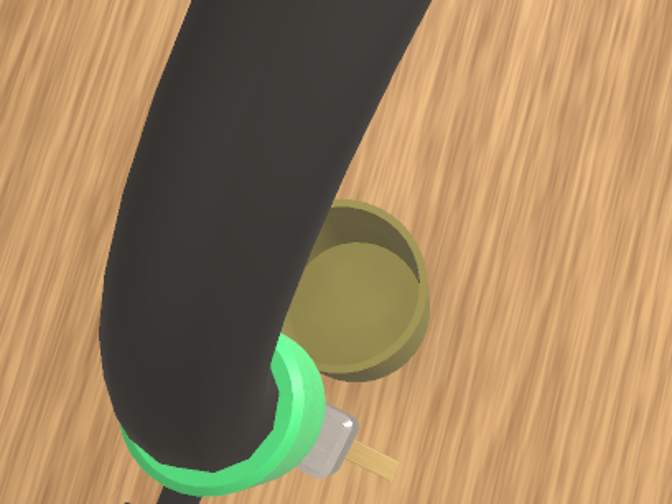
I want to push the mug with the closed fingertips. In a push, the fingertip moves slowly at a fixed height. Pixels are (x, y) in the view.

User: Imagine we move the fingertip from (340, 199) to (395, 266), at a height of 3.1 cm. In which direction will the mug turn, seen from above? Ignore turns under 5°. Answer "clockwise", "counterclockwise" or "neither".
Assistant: clockwise
